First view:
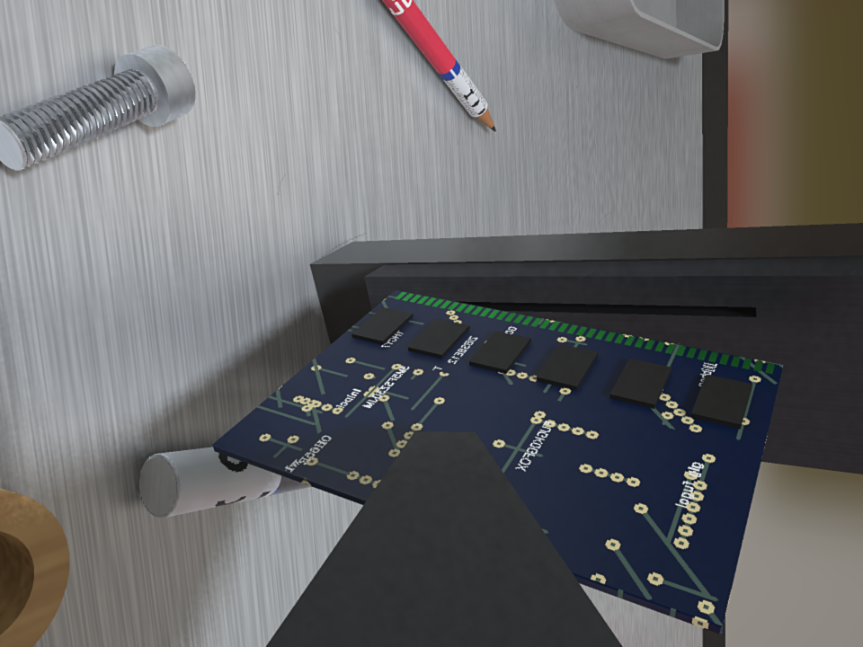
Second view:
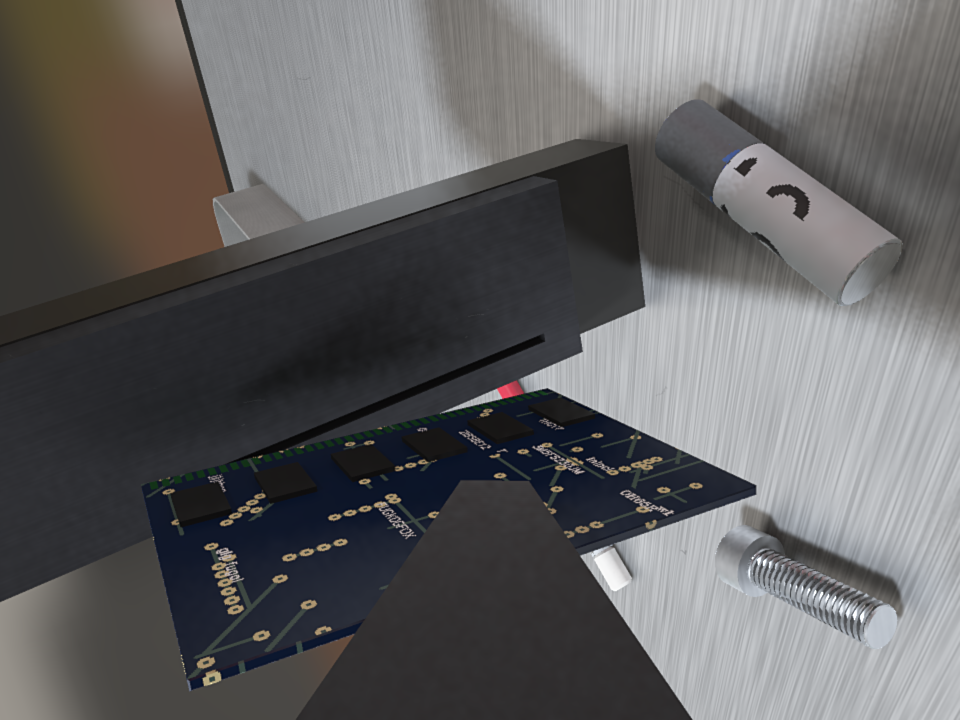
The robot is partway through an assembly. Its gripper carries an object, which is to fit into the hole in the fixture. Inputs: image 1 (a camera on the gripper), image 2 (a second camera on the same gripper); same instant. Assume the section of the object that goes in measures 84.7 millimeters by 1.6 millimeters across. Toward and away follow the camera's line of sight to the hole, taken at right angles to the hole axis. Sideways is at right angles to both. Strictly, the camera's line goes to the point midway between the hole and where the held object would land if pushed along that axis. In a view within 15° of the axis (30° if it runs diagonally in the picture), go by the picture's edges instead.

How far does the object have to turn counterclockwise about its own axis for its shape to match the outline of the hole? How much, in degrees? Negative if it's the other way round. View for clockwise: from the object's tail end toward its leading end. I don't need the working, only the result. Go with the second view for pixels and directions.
10

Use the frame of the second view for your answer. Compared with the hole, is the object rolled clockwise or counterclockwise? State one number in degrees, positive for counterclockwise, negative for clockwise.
-10

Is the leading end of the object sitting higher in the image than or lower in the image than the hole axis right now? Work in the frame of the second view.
Lower

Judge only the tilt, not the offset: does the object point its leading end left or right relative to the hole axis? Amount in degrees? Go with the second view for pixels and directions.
Right, 1°

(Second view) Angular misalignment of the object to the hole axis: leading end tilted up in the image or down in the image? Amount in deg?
Down, 5°

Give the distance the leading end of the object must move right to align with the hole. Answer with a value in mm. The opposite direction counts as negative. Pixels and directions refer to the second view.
6.4

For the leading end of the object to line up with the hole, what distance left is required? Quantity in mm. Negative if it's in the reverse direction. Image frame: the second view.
-6.4
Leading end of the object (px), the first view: (565, 325)
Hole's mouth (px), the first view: (553, 307)
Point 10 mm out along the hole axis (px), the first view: (536, 325)
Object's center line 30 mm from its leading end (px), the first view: (508, 403)
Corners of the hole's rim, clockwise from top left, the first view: (404, 300), (747, 307), (748, 317), (405, 308)
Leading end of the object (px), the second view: (366, 434)
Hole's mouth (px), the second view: (378, 405)
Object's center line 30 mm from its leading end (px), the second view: (425, 486)
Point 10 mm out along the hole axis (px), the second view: (396, 422)
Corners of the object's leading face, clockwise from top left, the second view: (152, 481), (539, 389), (539, 396), (154, 489)
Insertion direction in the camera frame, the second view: [-0.47, -0.29, 0.83]
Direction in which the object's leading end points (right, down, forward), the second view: [-0.45, -0.21, 0.87]
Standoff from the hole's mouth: 9.7 mm
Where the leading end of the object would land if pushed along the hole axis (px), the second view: (350, 417)
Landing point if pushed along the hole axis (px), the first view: (580, 308)
